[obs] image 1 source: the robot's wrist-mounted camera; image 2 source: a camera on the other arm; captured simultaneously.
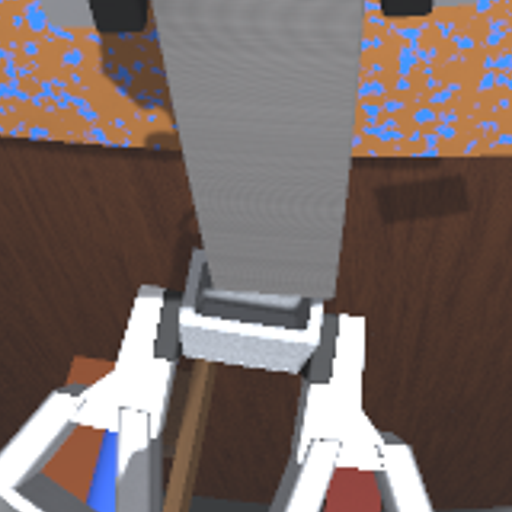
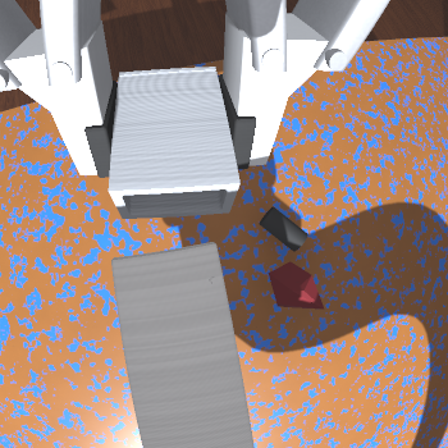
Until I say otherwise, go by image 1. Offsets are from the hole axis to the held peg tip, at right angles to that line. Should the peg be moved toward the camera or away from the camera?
toward the camera
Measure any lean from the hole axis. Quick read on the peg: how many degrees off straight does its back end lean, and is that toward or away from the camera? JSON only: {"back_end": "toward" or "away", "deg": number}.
{"back_end": "away", "deg": 5.9}
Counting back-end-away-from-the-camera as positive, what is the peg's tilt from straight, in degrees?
5.9 degrees
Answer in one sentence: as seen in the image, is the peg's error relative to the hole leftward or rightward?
Its error is rightward.
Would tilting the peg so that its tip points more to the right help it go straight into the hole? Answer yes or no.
no
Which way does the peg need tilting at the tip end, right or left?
Left
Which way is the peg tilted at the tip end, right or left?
Right
